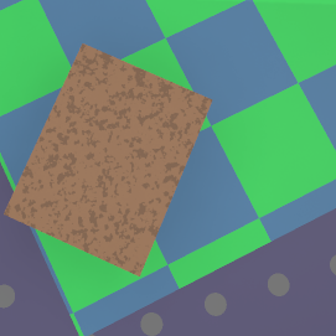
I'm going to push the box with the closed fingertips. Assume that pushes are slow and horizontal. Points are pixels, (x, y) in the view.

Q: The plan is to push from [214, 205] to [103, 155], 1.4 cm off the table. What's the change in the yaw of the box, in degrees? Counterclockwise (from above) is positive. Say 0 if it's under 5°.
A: 0
